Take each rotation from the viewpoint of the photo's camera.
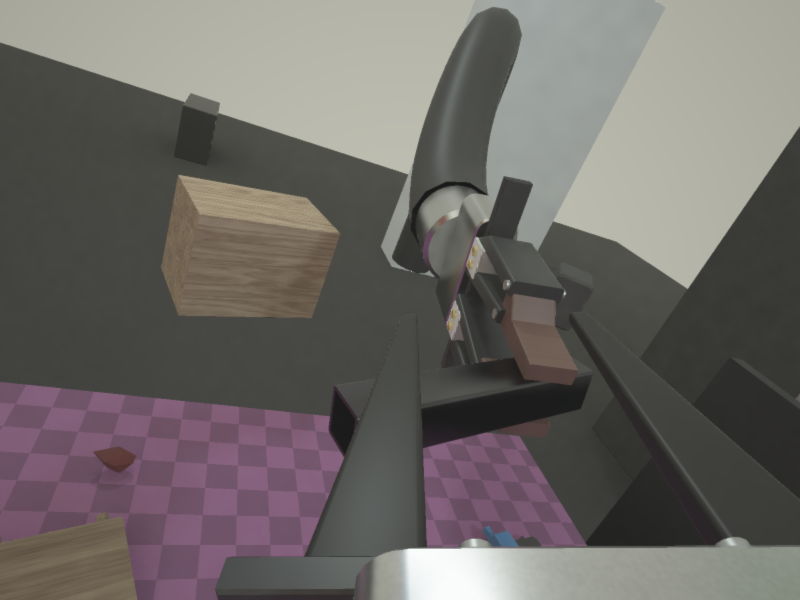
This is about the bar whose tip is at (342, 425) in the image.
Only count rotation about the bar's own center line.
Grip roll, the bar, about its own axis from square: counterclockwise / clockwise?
counterclockwise

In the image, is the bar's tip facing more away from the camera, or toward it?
toward
